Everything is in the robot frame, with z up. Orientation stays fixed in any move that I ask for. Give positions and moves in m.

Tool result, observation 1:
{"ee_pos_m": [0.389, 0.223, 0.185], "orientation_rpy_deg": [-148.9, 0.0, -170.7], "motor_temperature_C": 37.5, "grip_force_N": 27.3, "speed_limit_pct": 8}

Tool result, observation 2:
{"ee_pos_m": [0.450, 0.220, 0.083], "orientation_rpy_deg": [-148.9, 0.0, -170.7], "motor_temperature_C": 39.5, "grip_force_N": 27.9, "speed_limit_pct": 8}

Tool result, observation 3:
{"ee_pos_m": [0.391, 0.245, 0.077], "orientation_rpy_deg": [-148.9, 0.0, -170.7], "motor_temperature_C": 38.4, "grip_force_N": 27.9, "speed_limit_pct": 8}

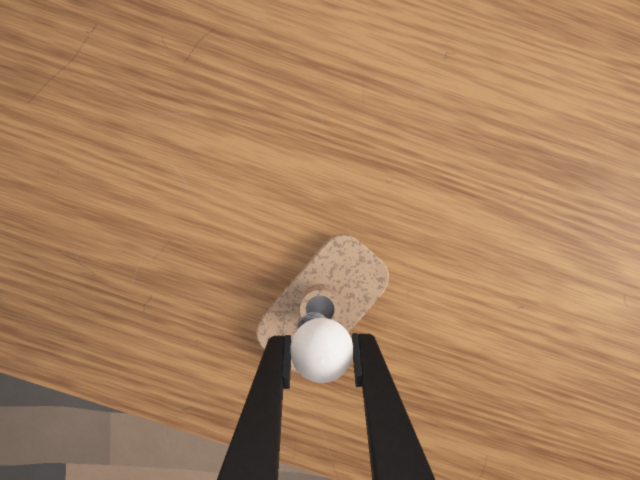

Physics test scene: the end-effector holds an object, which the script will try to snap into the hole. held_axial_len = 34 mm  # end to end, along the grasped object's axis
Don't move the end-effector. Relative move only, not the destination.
[0.000, 0.000, 0.000]
